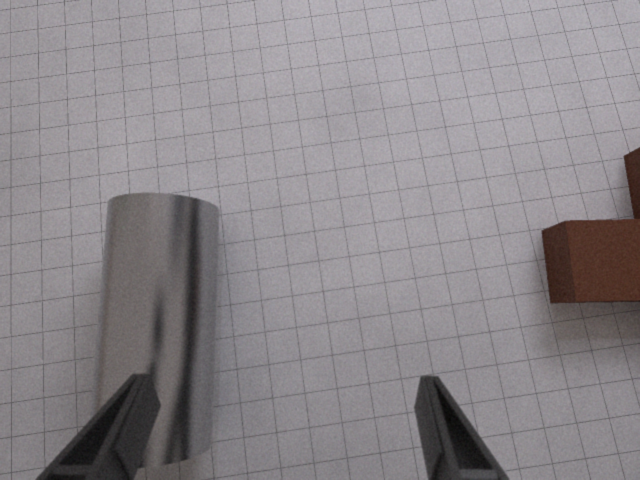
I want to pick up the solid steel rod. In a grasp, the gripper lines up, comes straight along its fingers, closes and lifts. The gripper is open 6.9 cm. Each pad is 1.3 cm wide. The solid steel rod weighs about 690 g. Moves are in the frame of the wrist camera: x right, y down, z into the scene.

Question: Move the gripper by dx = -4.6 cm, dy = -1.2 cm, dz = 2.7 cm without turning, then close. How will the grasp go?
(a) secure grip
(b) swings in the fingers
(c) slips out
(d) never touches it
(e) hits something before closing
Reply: a

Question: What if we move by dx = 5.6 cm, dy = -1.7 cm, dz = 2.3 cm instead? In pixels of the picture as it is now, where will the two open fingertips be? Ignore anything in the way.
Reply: (358, 311) and (576, 313)

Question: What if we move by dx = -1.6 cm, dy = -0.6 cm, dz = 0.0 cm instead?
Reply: (96, 367) and (357, 370)

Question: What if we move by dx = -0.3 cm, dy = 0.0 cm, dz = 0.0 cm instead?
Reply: (145, 389) and (406, 392)

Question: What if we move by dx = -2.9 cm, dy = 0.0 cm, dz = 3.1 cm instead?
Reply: (105, 357) and (309, 358)

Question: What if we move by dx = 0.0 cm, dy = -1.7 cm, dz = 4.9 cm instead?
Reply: (206, 298) and (387, 299)

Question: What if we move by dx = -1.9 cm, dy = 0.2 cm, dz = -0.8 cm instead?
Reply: (65, 409) and (345, 412)

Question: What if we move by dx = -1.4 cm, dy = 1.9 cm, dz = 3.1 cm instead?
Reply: (151, 413) and (354, 415)
